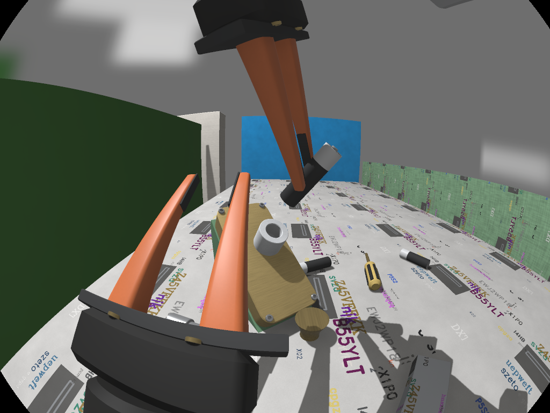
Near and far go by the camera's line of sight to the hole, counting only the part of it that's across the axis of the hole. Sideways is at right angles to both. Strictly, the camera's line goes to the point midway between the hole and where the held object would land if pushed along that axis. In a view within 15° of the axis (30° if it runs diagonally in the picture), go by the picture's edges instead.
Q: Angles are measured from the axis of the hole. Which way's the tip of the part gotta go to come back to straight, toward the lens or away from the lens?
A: Away

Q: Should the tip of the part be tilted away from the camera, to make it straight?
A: Yes

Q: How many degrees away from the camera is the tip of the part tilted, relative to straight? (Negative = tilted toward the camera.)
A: -16°

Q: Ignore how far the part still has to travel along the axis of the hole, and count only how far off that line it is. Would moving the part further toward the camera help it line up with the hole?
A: No

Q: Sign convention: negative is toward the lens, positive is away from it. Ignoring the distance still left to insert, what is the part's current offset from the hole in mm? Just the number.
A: -3

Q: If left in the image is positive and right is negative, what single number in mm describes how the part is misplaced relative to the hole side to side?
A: +2 mm

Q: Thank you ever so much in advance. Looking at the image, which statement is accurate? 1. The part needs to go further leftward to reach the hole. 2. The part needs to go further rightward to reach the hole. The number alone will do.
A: 2

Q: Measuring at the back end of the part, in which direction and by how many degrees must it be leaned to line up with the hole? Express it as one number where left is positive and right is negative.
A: +13°

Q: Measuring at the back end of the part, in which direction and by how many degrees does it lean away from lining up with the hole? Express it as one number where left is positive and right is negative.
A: -13°
